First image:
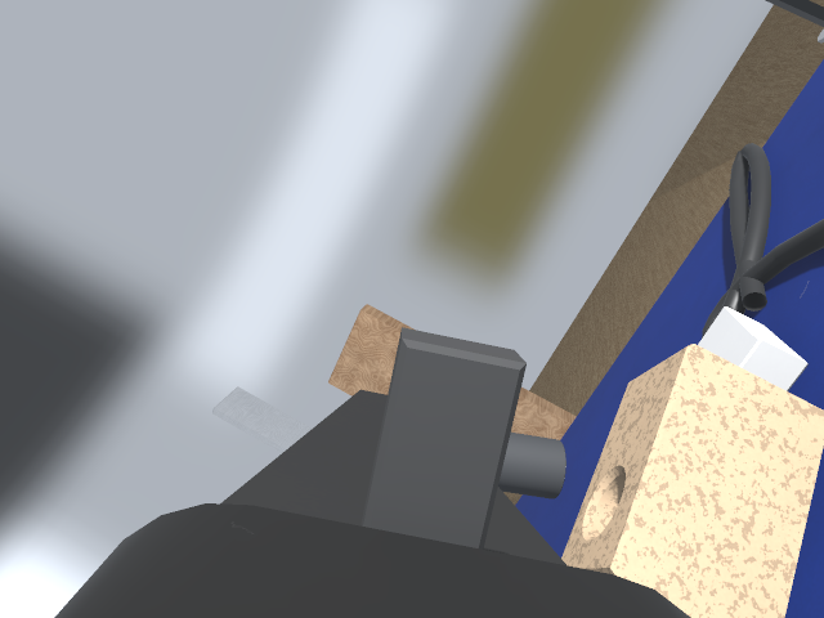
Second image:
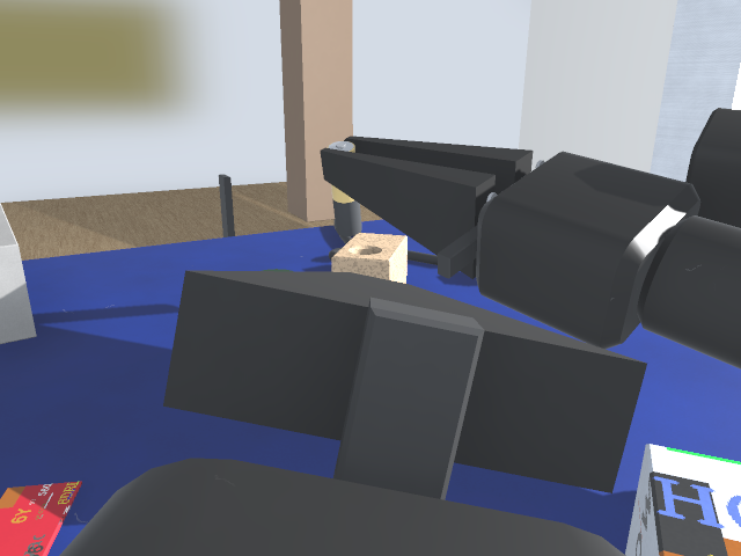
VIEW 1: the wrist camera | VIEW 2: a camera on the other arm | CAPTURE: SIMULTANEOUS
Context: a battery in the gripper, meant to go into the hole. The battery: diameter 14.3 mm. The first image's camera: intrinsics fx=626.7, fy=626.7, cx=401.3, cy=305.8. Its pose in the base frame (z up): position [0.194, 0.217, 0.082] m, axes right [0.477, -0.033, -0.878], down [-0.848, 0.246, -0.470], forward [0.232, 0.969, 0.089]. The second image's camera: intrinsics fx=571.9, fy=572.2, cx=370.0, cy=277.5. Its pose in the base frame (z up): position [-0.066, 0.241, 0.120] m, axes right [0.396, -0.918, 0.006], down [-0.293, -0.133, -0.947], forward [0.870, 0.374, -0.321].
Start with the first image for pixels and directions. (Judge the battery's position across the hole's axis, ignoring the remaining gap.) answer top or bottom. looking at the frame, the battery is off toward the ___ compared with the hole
top

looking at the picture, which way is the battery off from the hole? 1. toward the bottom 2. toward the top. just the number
2

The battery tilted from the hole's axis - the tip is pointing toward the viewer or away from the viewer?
away

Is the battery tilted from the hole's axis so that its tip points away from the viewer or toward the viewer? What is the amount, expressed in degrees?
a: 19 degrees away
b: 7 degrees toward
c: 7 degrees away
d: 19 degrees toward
c

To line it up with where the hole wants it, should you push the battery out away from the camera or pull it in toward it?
Pull in

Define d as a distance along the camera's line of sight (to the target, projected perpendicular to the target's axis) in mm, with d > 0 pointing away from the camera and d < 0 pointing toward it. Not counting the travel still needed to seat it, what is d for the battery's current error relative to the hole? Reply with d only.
11.5

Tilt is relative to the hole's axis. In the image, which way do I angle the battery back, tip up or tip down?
Tip down

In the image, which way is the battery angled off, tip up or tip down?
Tip up
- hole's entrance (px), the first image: (603, 502)
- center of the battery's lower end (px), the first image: (556, 469)
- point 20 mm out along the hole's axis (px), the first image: (523, 458)
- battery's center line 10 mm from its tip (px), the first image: (516, 463)
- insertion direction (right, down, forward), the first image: [0.88, 0.47, -0.09]
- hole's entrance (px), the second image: (365, 250)
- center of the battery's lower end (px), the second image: (349, 229)
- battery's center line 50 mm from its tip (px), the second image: (340, 146)
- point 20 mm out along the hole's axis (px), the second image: (365, 214)
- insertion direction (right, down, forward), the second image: [-0.01, 0.95, 0.32]
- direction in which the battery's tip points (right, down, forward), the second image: [0.06, 0.78, 0.63]
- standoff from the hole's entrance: 0.97 cm
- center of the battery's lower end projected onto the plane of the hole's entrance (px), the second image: (349, 246)
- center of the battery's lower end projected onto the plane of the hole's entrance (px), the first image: (592, 488)
